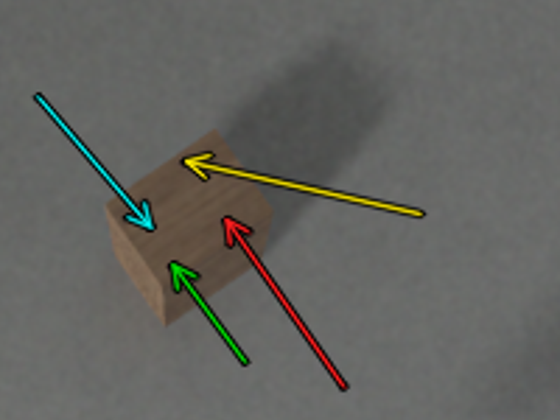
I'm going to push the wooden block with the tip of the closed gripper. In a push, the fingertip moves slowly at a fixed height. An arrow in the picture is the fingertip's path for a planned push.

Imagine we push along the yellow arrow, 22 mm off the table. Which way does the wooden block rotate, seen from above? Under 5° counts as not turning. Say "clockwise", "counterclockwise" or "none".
counterclockwise
